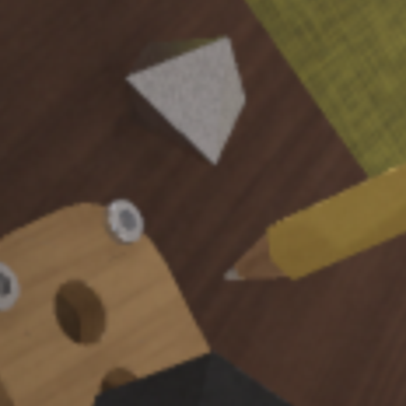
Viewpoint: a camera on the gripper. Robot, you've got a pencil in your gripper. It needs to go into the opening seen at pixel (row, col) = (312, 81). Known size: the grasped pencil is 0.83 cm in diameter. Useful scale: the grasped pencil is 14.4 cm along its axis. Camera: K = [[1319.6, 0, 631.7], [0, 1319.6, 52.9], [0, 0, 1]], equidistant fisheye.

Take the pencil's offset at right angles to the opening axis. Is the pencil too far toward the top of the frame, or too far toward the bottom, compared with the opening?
Too far toward the bottom
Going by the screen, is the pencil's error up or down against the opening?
The error is down on the screen.
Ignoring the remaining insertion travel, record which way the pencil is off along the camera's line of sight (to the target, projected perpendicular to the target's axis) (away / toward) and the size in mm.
Away, 8.8 mm
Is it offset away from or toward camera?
Away
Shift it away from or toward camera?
Toward
